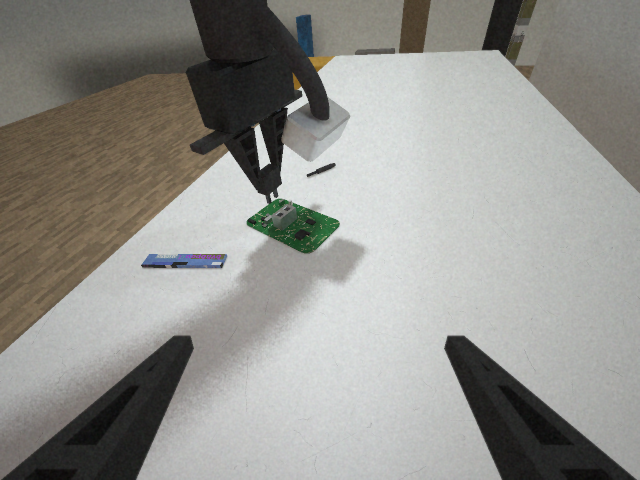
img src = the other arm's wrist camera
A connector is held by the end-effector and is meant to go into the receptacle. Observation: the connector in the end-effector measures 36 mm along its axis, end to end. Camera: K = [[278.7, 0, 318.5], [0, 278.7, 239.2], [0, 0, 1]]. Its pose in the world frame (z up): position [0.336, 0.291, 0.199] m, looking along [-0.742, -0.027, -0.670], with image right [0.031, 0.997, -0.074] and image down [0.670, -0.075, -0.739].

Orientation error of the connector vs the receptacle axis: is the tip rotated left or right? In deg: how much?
Right, 0.6°
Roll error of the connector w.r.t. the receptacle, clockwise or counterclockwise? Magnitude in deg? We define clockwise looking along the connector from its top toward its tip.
Hard to tell from this view: somewhere between 3.0° clockwise and 26.0° counterclockwise. I'd look again from closer, or from another side.
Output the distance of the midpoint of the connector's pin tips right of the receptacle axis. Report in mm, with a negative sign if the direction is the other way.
-8.8
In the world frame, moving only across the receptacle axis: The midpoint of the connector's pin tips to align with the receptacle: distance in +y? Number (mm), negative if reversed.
10.1
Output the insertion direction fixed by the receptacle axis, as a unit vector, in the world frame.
[0.00, 0.00, -1.00]
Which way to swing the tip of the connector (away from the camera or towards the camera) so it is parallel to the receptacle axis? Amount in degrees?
Towards, 2.3°
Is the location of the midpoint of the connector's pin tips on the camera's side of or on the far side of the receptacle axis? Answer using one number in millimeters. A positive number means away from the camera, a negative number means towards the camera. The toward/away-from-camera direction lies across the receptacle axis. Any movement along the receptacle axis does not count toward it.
7.2
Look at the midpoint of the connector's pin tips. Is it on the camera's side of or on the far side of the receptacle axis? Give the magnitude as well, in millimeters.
Far side, 7.2 mm
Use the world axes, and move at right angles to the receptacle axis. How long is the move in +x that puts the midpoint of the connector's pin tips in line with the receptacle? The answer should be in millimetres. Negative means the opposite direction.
5.3
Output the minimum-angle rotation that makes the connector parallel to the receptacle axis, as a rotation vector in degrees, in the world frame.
[0, -2, 0]
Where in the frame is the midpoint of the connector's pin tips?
(272, 199)
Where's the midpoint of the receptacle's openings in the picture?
(283, 211)
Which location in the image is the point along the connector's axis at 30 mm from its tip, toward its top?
(267, 175)
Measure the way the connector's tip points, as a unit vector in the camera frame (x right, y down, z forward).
[0.07, 0.71, 0.70]
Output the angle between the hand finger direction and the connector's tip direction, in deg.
1.3°
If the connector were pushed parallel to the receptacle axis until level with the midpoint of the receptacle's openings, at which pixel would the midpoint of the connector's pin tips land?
(275, 209)
